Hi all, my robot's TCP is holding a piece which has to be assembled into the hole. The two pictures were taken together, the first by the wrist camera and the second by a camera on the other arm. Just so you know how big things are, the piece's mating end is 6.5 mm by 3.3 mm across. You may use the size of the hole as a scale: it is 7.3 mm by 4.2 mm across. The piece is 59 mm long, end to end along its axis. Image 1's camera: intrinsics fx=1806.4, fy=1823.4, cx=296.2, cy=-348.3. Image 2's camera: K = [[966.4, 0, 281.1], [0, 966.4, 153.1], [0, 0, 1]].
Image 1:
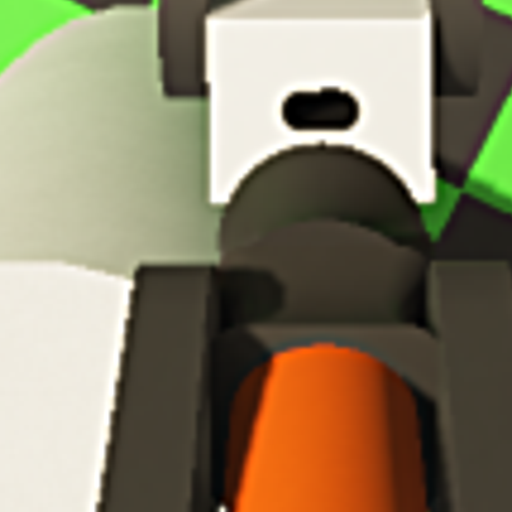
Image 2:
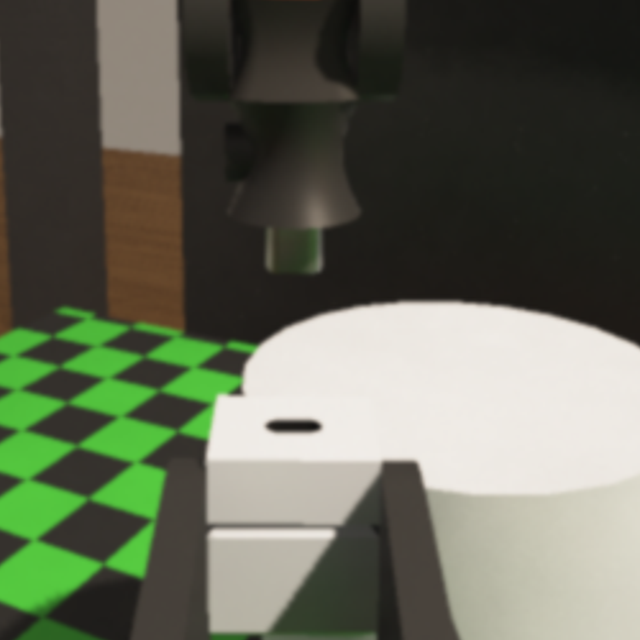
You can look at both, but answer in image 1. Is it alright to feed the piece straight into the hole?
Yes. It's lined up and straight, so push it straight in.

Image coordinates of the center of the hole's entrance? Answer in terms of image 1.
[320, 110]

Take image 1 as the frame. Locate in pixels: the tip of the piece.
[321, 202]

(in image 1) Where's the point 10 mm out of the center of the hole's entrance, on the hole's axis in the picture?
[321, 153]

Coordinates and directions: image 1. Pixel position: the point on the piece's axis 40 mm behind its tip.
[324, 490]

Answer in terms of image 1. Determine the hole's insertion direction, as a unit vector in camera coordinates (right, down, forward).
[0.01, -0.11, 0.99]

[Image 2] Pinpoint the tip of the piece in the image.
[293, 268]

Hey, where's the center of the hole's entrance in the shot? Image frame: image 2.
[293, 426]

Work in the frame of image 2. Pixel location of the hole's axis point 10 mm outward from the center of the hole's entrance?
[293, 349]

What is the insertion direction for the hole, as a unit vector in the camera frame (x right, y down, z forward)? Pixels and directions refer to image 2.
[0.00, 0.98, 0.19]

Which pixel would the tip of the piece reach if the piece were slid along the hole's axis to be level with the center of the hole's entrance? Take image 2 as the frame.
[293, 426]

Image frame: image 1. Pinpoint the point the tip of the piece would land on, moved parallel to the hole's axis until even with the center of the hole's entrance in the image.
[320, 110]

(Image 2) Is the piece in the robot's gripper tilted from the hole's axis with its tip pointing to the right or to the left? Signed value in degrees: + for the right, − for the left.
0
